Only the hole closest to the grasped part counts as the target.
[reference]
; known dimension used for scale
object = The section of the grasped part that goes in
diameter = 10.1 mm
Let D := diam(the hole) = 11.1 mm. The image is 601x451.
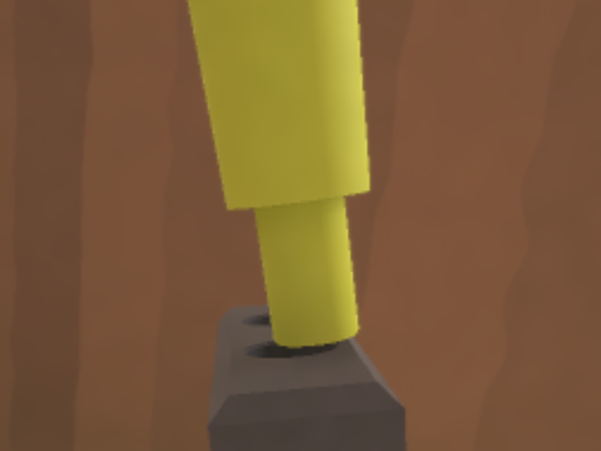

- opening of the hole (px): x=290, y=347
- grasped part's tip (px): x=316, y=337
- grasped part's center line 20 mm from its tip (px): x=292, y=153
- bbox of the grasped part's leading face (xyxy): [276, 328, 356, 346]
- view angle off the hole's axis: 79°
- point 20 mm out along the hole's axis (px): x=275, y=170
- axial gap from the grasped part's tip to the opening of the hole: 1.6 mm
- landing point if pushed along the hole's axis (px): x=317, y=350
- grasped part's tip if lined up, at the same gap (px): x=289, y=334
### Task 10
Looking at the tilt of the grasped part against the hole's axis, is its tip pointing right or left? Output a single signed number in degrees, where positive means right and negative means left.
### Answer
+3
